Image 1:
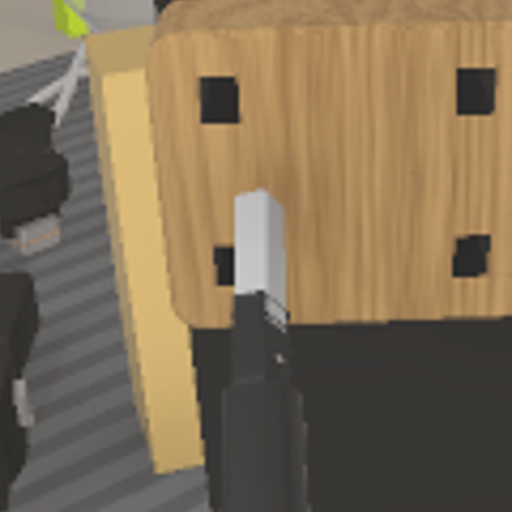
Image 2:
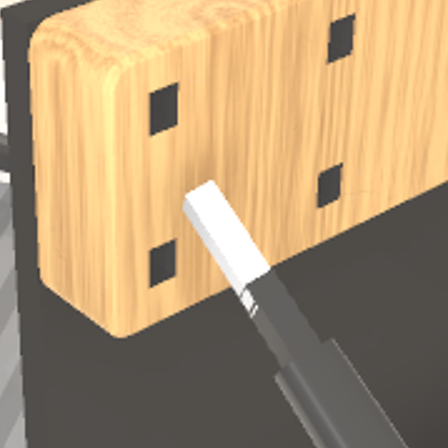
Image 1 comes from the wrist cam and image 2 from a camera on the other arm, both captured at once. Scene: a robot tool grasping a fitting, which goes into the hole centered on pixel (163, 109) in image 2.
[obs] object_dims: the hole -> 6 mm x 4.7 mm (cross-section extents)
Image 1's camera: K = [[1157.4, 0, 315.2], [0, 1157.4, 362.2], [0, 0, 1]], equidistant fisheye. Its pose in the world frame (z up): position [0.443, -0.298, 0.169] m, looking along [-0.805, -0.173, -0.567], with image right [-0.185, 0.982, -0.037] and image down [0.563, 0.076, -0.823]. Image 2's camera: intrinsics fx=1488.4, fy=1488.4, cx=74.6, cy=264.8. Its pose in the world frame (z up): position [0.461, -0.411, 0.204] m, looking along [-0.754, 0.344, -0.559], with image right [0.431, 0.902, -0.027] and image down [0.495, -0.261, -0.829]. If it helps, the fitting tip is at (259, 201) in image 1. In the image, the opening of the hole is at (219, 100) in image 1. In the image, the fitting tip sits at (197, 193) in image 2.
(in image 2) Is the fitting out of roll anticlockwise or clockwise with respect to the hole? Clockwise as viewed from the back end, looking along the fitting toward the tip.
anticlockwise
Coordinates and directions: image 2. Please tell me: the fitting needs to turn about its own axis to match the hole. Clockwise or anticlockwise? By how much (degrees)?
21° clockwise
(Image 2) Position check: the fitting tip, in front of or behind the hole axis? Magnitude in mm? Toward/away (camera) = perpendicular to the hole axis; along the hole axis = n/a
11.5 mm behind
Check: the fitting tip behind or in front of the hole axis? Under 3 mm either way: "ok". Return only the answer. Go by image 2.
behind
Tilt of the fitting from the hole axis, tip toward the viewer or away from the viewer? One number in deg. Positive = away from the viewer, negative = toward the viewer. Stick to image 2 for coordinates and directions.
-24
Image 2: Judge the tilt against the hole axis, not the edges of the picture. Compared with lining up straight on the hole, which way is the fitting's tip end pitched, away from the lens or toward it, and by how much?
Toward the lens, 24°
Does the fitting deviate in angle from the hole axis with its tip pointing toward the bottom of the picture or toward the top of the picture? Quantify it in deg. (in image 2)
26° up
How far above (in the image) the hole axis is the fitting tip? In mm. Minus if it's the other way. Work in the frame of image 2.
-6.9
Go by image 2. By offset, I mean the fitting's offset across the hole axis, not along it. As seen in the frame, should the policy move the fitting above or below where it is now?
Above
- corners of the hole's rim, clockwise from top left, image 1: (197, 77), (237, 75), (240, 122), (201, 124)
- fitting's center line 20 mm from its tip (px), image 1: (262, 354)
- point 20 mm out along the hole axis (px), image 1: (208, 171)
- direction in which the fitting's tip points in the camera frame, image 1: [-0.03, -0.93, 0.35]
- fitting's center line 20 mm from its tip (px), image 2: (282, 325)
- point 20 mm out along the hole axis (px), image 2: (277, 173)
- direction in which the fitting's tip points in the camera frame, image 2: [-0.51, -0.83, 0.23]
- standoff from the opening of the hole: 1.8 mm
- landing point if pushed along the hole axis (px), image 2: (187, 188)
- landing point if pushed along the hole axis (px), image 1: (260, 194)
